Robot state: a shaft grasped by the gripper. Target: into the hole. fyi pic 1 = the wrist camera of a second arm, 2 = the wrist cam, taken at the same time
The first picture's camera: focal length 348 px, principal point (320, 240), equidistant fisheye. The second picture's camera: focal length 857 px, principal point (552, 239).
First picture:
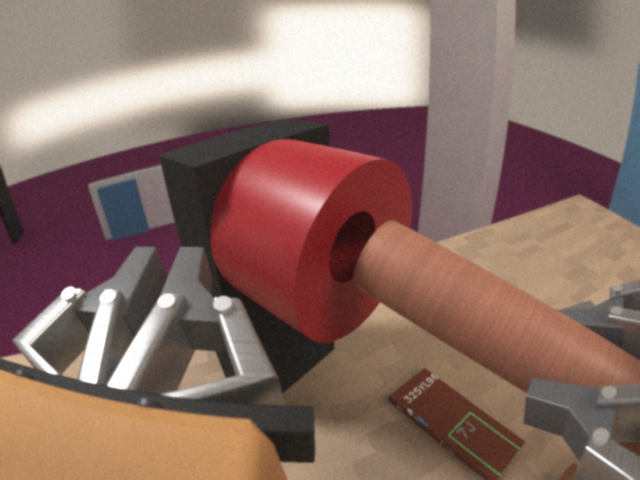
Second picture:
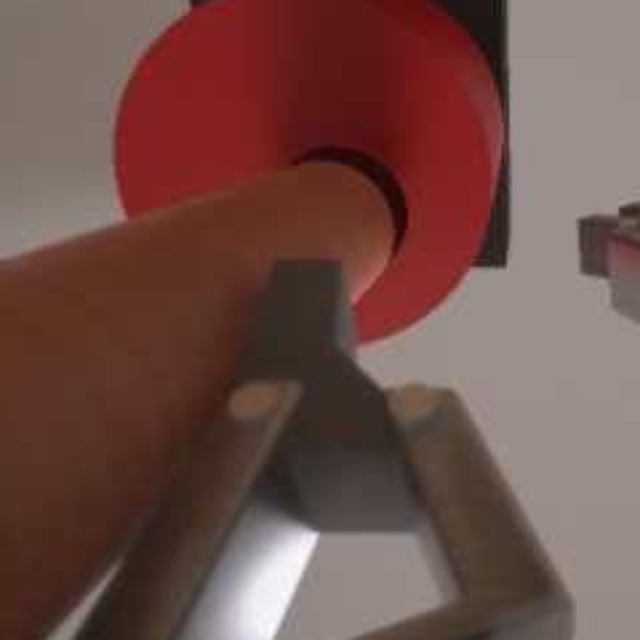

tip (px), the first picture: (377, 254)
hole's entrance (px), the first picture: (354, 247)
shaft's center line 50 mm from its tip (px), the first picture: (493, 322)
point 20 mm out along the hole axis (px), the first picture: (397, 265)
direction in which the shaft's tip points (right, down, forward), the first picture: [-0.74, -0.45, 0.50]
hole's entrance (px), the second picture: (339, 213)
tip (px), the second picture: (324, 230)
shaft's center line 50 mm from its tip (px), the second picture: (238, 286)
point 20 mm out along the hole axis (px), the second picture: (316, 244)
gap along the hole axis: 10.4 mm
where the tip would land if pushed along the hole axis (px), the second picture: (336, 215)
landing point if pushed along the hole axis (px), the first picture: (355, 245)

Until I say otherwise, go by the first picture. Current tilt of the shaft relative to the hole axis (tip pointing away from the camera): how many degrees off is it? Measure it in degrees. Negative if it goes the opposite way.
-6

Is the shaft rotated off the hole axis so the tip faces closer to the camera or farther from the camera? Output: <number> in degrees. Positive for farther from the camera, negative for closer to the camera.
-6

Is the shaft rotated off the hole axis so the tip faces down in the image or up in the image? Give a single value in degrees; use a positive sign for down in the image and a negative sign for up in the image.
-7

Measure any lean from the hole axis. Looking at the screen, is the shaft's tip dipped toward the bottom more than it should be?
No

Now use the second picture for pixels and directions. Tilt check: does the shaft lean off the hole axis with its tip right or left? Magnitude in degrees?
0°
